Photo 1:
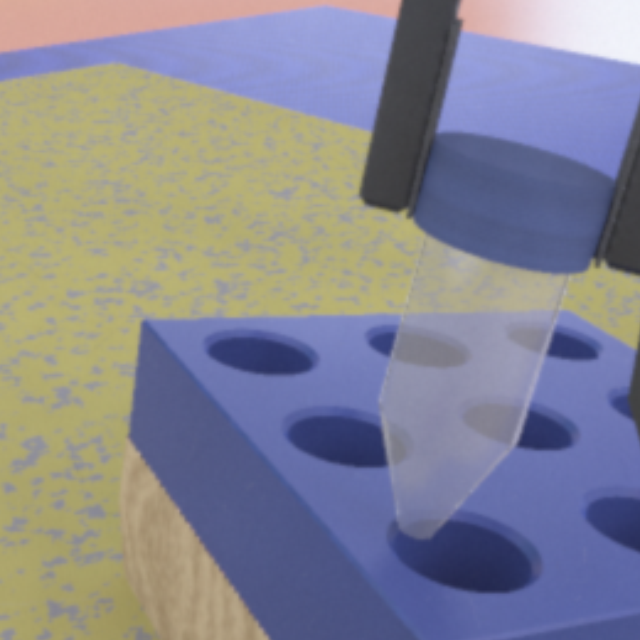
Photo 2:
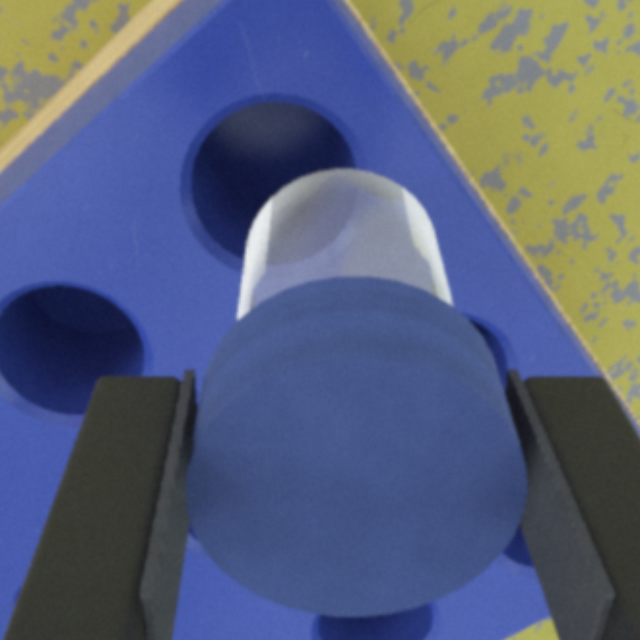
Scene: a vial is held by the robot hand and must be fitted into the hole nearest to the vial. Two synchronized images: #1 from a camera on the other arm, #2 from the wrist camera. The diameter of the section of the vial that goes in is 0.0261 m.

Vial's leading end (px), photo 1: [415, 529]
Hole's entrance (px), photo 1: [464, 548]
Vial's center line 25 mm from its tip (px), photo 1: [450, 411]
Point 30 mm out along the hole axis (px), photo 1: [498, 404]
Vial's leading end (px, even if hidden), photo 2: [337, 195]
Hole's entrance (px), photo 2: [275, 191]
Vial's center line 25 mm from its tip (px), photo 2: [341, 267]
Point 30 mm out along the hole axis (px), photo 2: [282, 276]
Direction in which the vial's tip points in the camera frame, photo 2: [0.02, -0.61, 0.79]
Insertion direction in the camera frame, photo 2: [-0.05, -0.60, 0.80]
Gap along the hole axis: 1.2 mm
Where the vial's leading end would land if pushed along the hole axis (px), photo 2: [336, 192]
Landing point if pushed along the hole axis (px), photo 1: [414, 535]
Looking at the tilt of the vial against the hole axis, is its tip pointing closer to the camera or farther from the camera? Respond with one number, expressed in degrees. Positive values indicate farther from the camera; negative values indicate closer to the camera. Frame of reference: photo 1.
-1
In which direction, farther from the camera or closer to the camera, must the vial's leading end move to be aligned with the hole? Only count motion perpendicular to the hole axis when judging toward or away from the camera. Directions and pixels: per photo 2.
Closer
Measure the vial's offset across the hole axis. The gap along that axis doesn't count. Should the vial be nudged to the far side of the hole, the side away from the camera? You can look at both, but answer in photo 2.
No
